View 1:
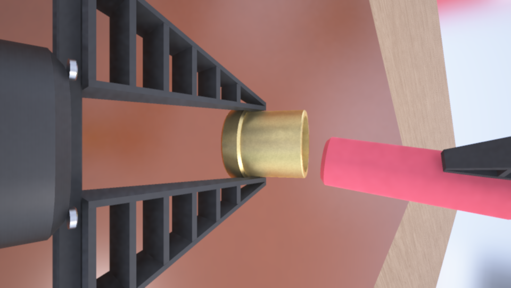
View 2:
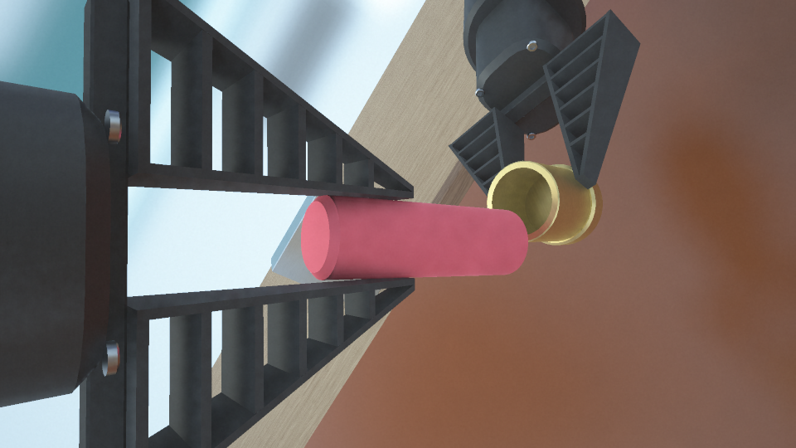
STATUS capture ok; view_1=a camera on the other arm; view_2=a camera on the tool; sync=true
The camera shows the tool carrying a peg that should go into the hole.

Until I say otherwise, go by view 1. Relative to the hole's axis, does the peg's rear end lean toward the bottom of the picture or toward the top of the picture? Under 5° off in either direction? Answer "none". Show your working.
Leading end at (324, 160)
50 mm back along its center line: (445, 179)
If it were straight, that would be at (443, 162)
The difference has a component of 16.6 px toward the bottom of the picture
At about 2.36 px/mm, that's 16.6 / 2.36 = 7.0 mm
Its rear end leans asin(7.0 / 50) = 8° that way, so its leading end points toward the top of the picture
Answer: Down

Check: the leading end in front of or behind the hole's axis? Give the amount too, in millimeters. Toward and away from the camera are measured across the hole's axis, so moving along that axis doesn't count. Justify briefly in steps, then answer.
View 1: leading end at (324, 160), hole at (305, 143)
View 2: leading end at (506, 242), hole at (520, 201)
Let g be the gap along the axis, d the offset away from view 1's camera, and s the offset downward in view 1
s ≈ 7.5 mm
In view 1 it looks 9.0 mm out along the axis: 0.99 g + 0.12 d = 9.0
In view 2 it looks 15.0 mm across the axis (down is positive): 0.84 d + 0.54 s = 15.0
Solving: g = 7.5 mm, d = 13.0 mm
Answer: Behind, 13.0 mm

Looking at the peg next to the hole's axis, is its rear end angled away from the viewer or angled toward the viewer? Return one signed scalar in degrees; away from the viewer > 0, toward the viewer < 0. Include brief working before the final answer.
If it were straight, the peg would be seen about 87° from end-on
It's seen about 81° from end-on
Its rear end leans 87 - 81 = 6° toward the viewer, so its leading end points away from the viewer
Answer: -6
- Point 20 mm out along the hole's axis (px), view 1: (352, 143)
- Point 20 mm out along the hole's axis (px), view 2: (488, 198)
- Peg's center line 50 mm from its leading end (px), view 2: (389, 238)
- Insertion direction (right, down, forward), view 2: [0.72, 0.01, 0.69]
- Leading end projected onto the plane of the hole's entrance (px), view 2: (517, 242)
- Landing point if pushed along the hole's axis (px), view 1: (308, 159)

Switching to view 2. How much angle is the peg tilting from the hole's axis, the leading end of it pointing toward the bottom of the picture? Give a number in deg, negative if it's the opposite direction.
1
